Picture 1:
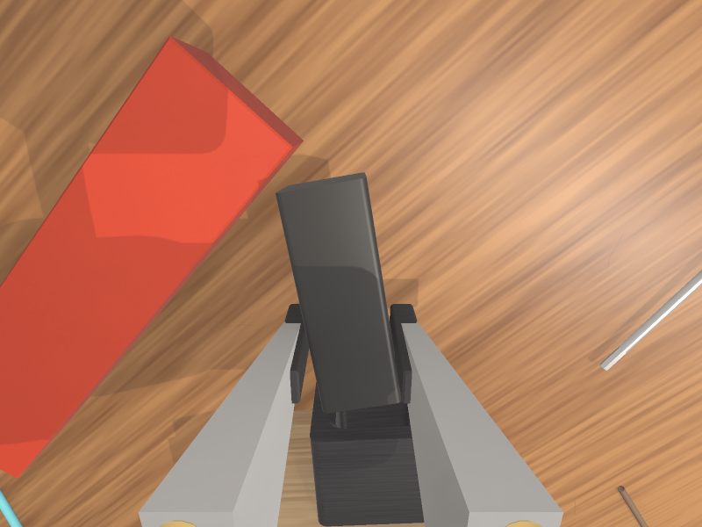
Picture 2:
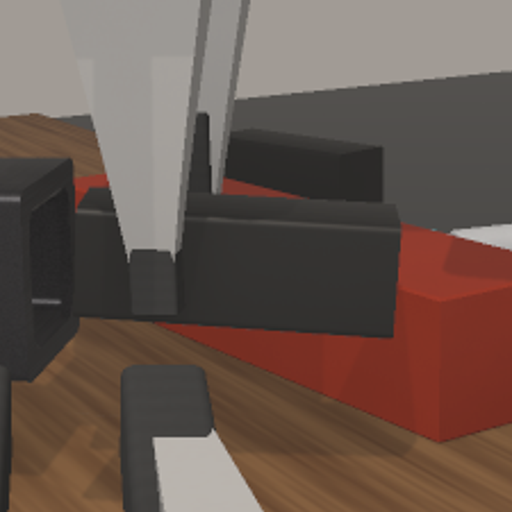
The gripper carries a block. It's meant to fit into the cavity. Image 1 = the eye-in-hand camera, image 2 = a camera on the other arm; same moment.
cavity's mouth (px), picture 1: [375, 394]
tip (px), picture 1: [361, 385]
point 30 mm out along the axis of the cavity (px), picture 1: [372, 304]
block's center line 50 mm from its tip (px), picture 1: [330, 218]
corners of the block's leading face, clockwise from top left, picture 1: [327, 371], [394, 361], [402, 402], [322, 414]
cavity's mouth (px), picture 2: [52, 265]
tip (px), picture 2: [82, 250]
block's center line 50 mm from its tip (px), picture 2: [343, 266]
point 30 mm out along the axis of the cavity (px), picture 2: [205, 270]
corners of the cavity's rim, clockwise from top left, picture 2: [31, 220], [65, 194], [70, 307], [37, 341]
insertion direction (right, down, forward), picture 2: [-0.96, -0.02, 0.27]
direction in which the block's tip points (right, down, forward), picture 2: [-0.99, -0.06, 0.14]
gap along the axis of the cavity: 5.0 mm
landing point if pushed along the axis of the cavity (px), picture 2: [57, 249]
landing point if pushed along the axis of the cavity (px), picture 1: [362, 400]

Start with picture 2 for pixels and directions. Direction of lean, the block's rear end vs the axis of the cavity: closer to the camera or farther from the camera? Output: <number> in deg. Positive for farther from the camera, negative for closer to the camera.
8

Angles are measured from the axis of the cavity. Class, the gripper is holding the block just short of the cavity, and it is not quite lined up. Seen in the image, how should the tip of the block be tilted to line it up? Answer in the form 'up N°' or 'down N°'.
down 2°

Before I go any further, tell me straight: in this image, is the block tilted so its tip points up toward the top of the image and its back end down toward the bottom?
Yes

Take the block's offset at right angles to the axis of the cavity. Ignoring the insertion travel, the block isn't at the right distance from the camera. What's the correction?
Bring it closer to the camera.

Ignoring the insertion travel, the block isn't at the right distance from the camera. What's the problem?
It's too far from the camera.

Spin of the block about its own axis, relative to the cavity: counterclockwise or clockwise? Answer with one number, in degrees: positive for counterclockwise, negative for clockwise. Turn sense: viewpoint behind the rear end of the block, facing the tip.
0

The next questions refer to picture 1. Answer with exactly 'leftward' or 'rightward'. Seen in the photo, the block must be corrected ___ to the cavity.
rightward

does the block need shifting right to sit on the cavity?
yes
